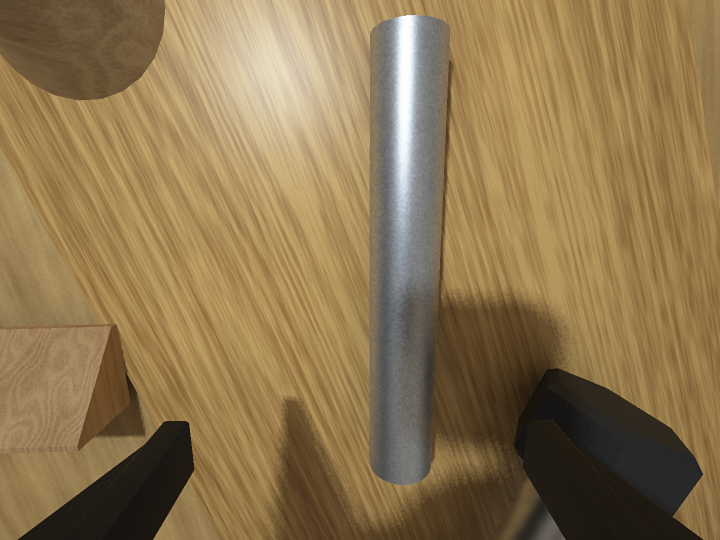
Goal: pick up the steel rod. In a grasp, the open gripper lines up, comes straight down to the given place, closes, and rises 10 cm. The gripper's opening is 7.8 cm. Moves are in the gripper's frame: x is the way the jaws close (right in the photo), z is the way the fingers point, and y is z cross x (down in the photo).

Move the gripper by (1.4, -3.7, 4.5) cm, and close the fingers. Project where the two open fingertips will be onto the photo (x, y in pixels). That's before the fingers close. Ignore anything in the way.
(284, 257) and (515, 257)

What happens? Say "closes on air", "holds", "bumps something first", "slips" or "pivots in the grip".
slips

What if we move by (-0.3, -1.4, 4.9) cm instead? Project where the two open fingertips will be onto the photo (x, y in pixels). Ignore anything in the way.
(242, 317) and (458, 317)

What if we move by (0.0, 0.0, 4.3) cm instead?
(248, 361) and (468, 360)
